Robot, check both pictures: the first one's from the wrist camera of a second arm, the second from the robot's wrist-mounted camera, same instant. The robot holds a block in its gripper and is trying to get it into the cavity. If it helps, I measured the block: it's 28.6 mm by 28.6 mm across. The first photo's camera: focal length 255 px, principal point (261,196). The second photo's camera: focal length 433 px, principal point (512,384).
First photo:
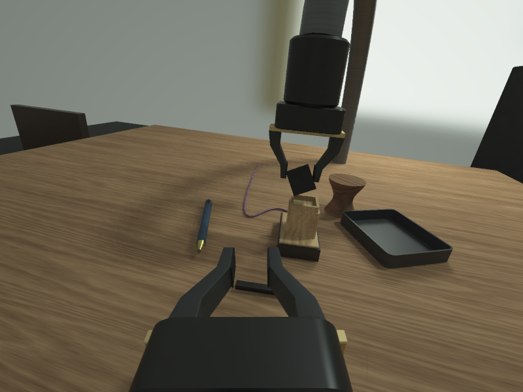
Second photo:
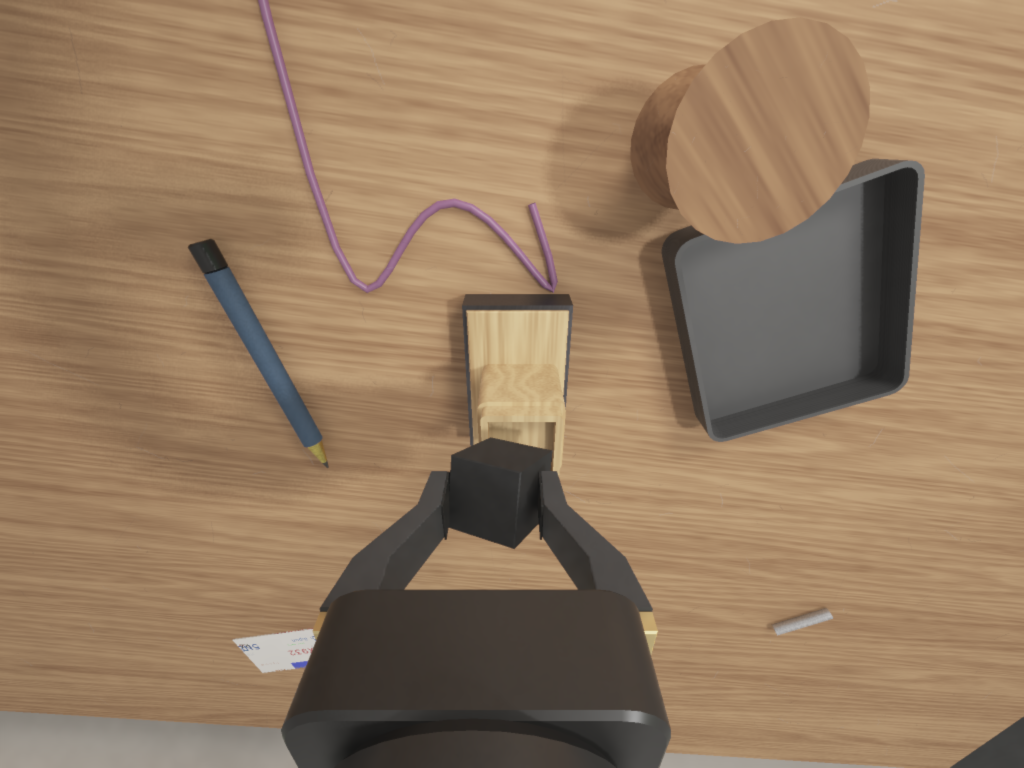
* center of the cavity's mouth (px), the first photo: (304,200)
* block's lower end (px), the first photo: (305,192)
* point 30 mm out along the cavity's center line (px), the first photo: (308,178)
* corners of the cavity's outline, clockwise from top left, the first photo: (293,194), (315,197), (316,206), (293,203)
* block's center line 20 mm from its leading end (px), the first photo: (300,177)
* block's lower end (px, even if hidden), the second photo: (518,475)
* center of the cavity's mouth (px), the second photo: (521,449)
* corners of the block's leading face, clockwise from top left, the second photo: (491,438), (551,450), (545,514), (487,498)
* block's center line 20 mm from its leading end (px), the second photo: (496,490)
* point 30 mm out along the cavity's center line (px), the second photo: (522,497)
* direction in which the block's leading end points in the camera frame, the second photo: [0.43, -0.10, 0.90]
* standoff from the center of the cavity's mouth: 12.7 mm
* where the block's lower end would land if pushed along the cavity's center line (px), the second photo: (517,456)
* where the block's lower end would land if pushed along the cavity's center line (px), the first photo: (303,201)
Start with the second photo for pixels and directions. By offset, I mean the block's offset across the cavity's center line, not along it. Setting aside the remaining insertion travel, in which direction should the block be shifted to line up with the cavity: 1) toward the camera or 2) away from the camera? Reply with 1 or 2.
1
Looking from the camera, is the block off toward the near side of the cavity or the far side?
Far side
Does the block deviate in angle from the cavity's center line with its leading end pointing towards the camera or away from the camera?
away
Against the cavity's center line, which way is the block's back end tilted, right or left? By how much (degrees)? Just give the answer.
25° left
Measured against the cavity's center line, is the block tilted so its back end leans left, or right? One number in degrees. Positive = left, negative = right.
+25
